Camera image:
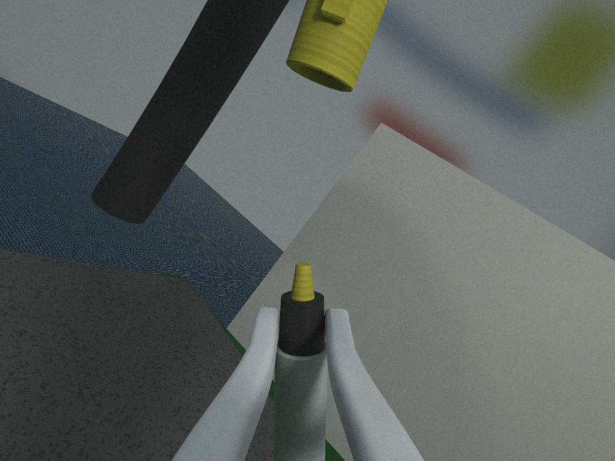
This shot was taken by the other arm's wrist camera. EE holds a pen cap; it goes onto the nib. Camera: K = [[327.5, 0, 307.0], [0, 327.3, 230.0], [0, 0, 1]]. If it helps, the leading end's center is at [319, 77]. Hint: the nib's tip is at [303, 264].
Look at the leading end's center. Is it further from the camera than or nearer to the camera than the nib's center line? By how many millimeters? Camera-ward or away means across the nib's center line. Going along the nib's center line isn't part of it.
6 mm nearer
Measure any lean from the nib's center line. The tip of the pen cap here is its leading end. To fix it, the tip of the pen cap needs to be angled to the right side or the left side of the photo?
It needs to be angled to the right side.
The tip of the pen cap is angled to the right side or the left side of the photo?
It is angled to the left side.
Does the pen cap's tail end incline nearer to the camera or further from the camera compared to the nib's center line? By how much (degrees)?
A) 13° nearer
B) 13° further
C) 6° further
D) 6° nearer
D
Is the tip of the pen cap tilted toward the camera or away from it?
away
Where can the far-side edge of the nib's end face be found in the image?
[303, 262]
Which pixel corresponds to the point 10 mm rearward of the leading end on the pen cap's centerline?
[333, 38]
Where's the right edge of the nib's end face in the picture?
[310, 264]
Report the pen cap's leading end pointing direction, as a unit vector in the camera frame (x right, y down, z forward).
[-0.36, 0.90, 0.24]
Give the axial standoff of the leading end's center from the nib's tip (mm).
52
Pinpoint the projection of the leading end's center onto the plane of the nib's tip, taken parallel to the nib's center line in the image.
[314, 269]
